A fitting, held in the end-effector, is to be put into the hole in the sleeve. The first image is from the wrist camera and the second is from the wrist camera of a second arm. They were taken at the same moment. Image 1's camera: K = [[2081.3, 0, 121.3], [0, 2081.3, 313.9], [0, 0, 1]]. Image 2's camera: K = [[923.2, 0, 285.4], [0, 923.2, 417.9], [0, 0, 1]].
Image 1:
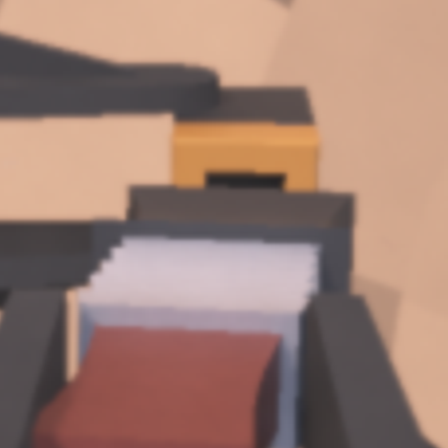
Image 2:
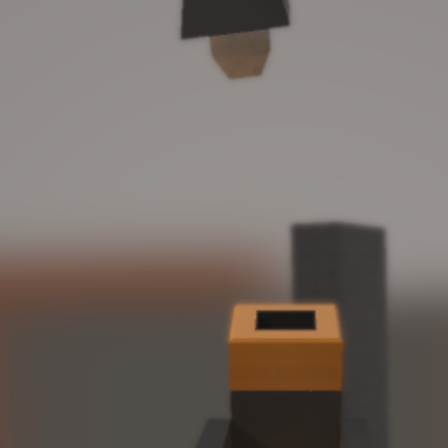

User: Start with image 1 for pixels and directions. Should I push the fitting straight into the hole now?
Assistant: No. Swing the fitting's back end 5° right and 7° toward the bottom of the picture, pivoting on its tip. Move the fitting 0.7 mm right and 4.2 mm toward the bottom of the picture. Then slide it straight in.
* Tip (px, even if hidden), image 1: [243, 249]
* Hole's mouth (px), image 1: [244, 211]
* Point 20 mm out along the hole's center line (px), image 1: [249, 276]
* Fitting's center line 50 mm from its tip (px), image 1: [177, 400]
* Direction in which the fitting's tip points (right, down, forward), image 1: [0.12, -0.18, 0.98]
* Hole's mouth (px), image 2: [285, 320]
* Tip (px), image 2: [246, 74]
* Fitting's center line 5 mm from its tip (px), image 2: [239, 23]
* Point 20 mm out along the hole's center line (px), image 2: [285, 146]
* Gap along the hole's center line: 27.4 mm
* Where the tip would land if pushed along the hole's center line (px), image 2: [250, 322]
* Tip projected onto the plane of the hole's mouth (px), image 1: [236, 164]
